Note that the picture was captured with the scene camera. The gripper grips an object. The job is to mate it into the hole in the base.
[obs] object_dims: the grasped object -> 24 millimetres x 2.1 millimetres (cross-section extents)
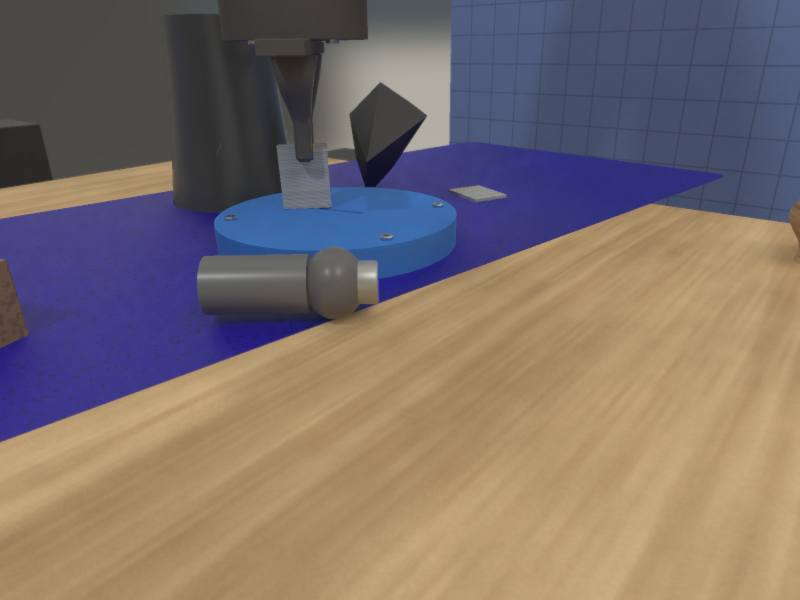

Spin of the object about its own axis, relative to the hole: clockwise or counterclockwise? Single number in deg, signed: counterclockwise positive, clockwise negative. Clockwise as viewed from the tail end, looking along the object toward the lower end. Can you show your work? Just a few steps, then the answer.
Across its lower end, its midline runs from [284, 209] to [331, 207]
Matched to the hole, that would run from [288, 205] to [328, 210]
So it's rolled about 28° counterclockwise
So: 28
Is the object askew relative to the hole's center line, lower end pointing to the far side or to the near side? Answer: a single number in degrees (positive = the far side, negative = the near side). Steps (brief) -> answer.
If it were straight, the object would be seen about 76° from end-on
It's seen about 73° from end-on
Its tail end leans 76 - 73 = 3° to the near side, so its lower end points to the far side
So: 3
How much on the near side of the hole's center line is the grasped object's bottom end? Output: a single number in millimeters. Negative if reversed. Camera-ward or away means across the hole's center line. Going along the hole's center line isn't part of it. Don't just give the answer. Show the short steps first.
Lower end at [307, 208], hole at [341, 210]
Gap along the axis ≈ 0.3 mm
Pushed straight in, it lands at [307, 208]
Its miss has a component of 3.4 px to the far side
Scale that way ≈ 0.49 px/mm
Offset = 3.4 / 0.49 = 6.9 mm
So: -6.9
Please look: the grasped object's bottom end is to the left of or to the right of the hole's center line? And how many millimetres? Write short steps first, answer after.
Lower end at [307, 208], hole at [341, 210]
Gap along the axis ≈ 0.3 mm
Pushed straight in, it lands at [307, 208]
Its miss has a component of 33.3 px left
Scale that way ≈ 1.99 px/mm
Offset = 33.3 / 1.99 = 16.7 mm
So: left, 16.7 mm
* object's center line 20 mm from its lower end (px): [304, 168]
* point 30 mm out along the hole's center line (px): [338, 149]
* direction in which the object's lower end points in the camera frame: [0.02, 0.90, 0.44]
